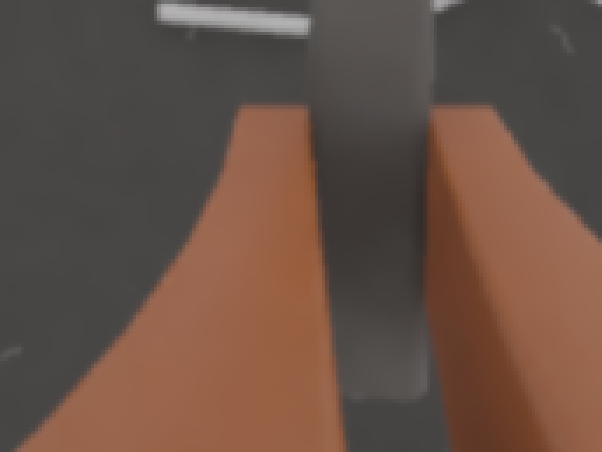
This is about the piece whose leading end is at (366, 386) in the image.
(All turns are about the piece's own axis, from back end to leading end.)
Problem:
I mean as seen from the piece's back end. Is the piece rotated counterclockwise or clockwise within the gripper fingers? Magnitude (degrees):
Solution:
Clockwise, 8°
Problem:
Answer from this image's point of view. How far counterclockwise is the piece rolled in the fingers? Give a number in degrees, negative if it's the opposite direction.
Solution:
-8
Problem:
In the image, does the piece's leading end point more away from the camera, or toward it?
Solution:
Away
